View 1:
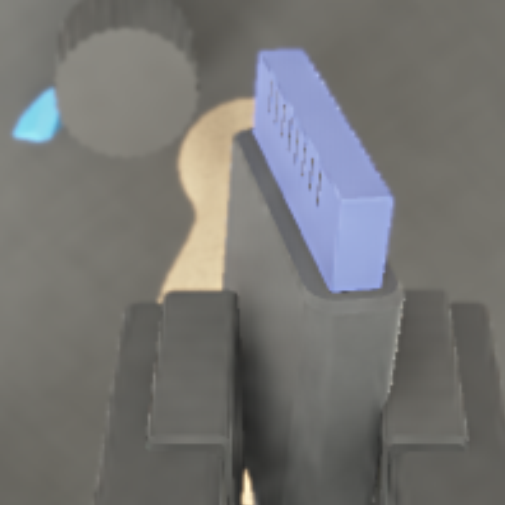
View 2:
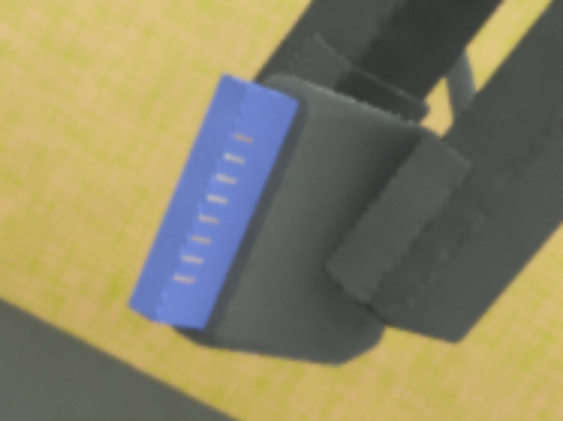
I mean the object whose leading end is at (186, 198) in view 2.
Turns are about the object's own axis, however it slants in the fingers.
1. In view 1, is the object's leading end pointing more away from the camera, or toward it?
Toward
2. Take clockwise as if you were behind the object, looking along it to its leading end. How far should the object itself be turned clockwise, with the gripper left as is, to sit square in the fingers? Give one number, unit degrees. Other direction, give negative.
-15
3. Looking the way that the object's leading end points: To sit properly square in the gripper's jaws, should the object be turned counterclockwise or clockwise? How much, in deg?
15 deg counterclockwise
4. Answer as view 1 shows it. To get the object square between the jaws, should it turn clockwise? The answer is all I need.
Yes
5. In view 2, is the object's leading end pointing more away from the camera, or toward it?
Toward
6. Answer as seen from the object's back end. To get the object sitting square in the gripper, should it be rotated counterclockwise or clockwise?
Counterclockwise
